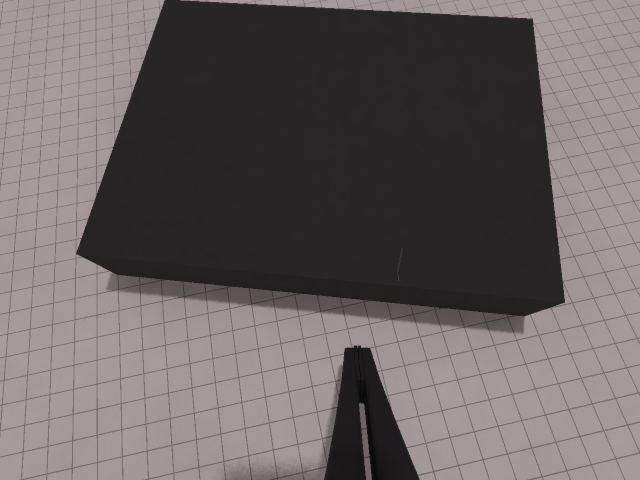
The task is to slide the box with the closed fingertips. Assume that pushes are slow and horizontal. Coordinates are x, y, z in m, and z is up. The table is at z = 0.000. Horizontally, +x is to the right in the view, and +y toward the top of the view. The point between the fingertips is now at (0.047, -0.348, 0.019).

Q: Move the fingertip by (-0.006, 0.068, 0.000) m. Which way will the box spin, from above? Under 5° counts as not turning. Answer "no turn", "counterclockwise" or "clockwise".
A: no turn
